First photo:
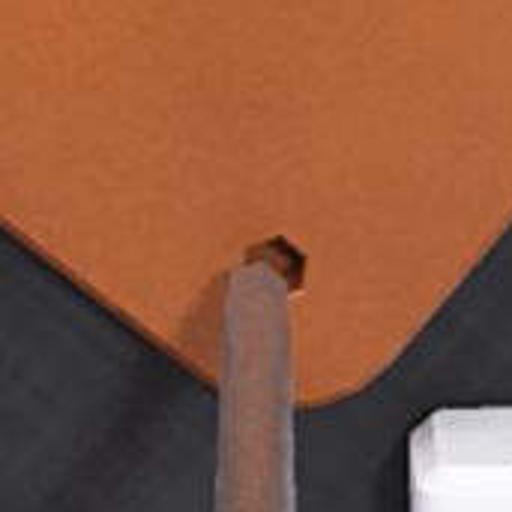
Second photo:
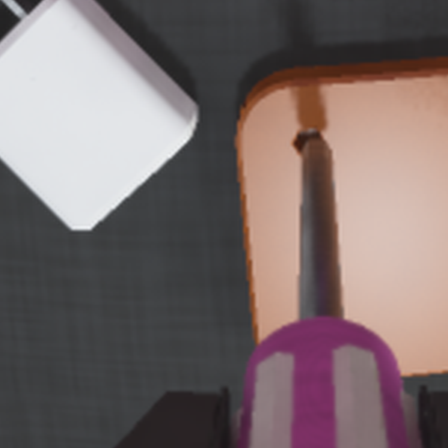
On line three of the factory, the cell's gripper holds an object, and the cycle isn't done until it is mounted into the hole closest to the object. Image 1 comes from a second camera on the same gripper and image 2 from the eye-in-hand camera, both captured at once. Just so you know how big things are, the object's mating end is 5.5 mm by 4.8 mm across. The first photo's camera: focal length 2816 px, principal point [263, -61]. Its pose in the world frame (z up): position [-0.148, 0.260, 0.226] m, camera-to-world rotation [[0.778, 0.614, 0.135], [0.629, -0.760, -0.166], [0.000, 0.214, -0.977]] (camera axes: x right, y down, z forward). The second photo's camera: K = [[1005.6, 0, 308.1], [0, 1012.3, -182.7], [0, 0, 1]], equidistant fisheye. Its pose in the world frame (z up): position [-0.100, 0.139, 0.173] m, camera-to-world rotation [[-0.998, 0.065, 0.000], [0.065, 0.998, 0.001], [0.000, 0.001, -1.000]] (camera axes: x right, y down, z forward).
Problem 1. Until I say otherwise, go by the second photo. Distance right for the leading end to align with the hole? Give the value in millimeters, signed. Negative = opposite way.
-1.5
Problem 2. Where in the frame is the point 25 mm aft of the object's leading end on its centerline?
[318, 201]
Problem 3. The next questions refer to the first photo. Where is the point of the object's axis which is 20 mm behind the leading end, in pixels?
[255, 377]
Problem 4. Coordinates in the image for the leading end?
[256, 289]
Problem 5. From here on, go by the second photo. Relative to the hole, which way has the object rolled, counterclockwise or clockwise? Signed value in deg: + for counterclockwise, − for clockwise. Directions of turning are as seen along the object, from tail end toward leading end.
-3.7
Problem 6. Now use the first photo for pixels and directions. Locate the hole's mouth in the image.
[274, 270]
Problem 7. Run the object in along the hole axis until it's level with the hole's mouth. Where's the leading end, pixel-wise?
[256, 265]
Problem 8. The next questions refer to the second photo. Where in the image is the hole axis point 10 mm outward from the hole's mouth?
[308, 160]
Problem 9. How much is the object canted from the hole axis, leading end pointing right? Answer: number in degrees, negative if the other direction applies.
0.0
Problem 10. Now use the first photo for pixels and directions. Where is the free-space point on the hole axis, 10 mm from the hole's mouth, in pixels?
[274, 310]
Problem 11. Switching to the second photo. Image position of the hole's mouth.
[308, 142]
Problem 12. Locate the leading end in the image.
[316, 150]
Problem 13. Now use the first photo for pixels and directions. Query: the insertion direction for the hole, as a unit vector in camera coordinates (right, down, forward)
[0.00, -0.21, 0.98]
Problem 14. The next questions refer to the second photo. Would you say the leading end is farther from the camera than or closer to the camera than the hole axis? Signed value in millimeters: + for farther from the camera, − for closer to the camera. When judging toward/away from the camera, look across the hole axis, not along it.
-0.7
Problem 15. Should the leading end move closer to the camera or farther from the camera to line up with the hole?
farther
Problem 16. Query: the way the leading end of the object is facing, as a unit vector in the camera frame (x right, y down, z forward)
[0.00, 0.00, 1.00]
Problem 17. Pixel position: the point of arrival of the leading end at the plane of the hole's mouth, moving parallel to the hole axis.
[316, 139]
